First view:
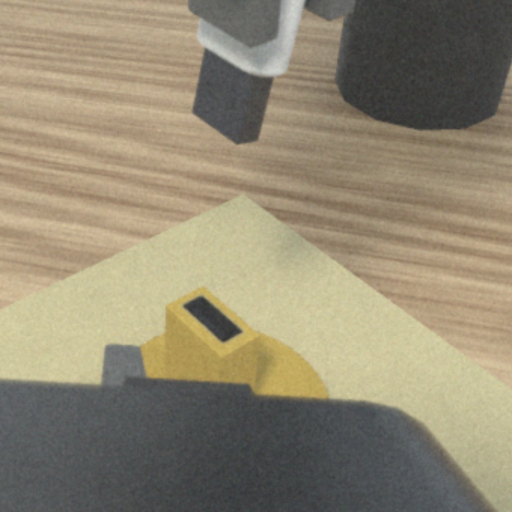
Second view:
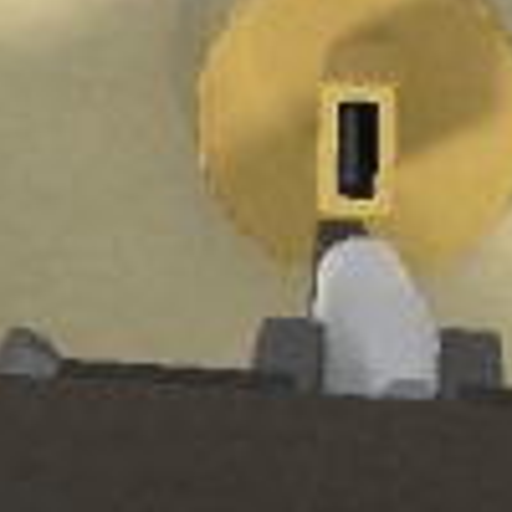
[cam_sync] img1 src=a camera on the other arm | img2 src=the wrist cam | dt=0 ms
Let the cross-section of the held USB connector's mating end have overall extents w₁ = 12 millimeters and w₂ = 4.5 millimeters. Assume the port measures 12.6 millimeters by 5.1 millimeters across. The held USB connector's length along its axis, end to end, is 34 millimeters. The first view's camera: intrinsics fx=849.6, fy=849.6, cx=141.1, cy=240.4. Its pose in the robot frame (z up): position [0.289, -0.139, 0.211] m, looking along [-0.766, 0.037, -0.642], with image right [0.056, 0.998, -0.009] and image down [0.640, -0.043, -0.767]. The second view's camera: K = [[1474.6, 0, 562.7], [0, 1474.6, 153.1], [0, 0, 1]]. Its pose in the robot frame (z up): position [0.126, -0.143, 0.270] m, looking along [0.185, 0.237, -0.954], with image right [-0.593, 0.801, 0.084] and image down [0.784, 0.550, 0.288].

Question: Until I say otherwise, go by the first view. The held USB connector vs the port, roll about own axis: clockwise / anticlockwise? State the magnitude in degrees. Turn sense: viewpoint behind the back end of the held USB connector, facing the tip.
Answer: 3° clockwise
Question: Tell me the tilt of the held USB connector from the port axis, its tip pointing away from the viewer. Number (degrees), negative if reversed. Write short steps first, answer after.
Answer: Tip at [224, 127]
10 mm back along its center line: [237, 68]
If it were straight, that would be at [227, 71]
The difference has a component of 4.7 px away from the viewer
At about 3.18 px/mm, that's 4.7 / 3.18 = 1.5 mm
Its back end leans asin(1.5 / 10) = 9° that way, so its tip points toward the viewer
Answer: -9
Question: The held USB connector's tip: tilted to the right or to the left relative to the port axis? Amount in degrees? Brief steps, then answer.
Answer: Tip at [224, 127]
10 mm back along its center line: [237, 68]
If it were straight, that would be at [227, 71]
The difference has a component of 9.5 px to the right
At about 6.58 px/mm, that's 9.5 / 6.58 = 1.4 mm
Its back end leans asin(1.4 / 10) = 8° that way, so its tip points to the left
Answer: 8° left
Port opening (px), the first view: [212, 318]
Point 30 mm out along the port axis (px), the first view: [219, 193]
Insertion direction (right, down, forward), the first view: [0.01, 0.77, 0.64]
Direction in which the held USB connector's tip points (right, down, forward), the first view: [-0.15, 0.84, 0.53]
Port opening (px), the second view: [357, 150]
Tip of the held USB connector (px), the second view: [335, 279]
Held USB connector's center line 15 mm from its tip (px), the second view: [360, 342]
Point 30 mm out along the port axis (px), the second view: [343, 232]
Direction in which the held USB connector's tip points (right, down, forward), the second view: [-0.29, -0.28, 0.92]
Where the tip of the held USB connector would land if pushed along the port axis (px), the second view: [357, 150]
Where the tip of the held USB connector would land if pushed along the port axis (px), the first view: [212, 318]
